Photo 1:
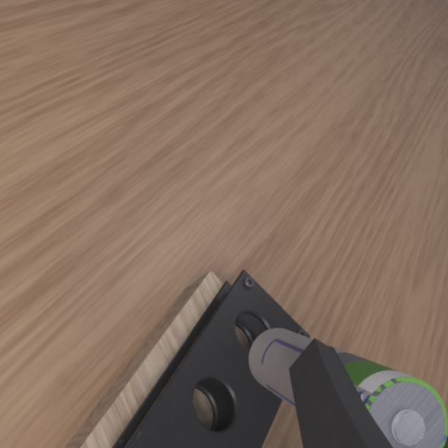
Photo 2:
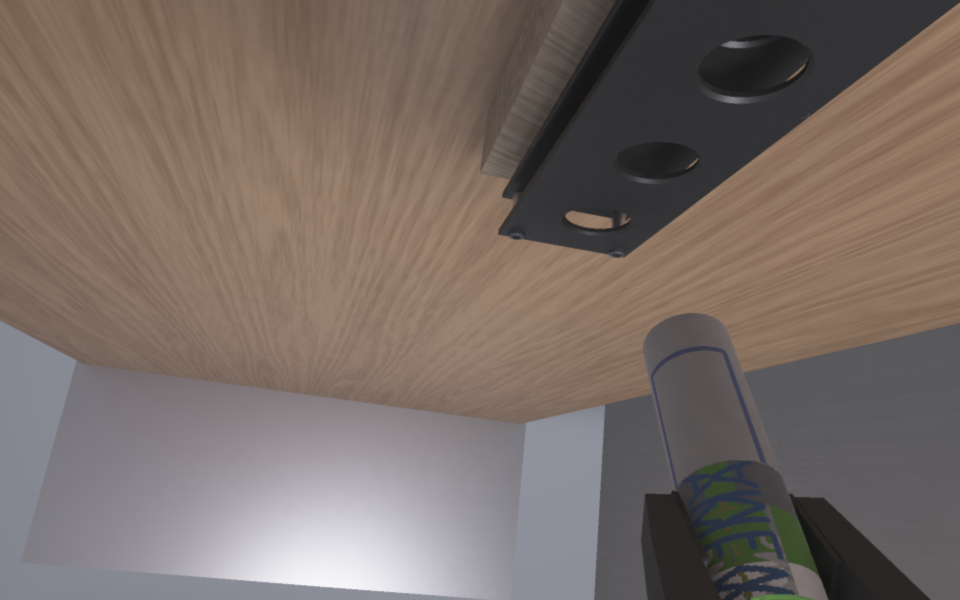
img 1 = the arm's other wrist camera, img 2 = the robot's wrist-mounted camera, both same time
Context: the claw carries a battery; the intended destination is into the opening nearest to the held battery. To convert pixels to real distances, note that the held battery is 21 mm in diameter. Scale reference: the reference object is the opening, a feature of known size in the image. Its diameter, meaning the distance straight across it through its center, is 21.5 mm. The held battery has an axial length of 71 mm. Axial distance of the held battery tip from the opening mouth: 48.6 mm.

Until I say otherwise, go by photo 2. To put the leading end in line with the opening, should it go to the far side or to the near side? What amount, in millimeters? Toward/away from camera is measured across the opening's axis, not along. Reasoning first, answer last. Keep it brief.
Photo 2: leading end at [685, 344], opening at [657, 164]
Photo 1: leading end at [277, 358], opening at [215, 403]
Let g be the gap along the axis, d the offset away from photo 2's camera, and s the offset to the right in photo 2
s ≈ 8.4 mm
In photo 2 it looks 43.9 mm out along the axis: 0.88 g + 0.47 d - 0.01 s = 43.9
In photo 1 it looks -6.5 mm across the axis (down is positive): -0.85 d - 0.53 s = -6.5
Solving: g = 48.7 mm, d = 2.4 mm
So: 2.4 mm to the near side
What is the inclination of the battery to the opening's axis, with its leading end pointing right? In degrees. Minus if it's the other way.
-11
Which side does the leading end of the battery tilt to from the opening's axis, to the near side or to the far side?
far side
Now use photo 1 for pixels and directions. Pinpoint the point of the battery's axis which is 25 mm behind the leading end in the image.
[310, 375]
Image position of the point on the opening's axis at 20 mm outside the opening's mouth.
[245, 392]
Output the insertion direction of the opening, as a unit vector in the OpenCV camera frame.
[-0.51, 0.48, 0.72]
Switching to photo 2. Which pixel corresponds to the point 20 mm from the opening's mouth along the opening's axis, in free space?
[654, 233]
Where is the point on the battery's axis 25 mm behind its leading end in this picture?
[708, 421]
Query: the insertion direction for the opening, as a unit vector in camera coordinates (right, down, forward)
[0.11, -0.96, 0.28]
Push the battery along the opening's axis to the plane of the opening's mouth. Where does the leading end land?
[689, 167]
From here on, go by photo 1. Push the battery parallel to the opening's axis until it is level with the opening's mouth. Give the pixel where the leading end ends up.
[199, 391]
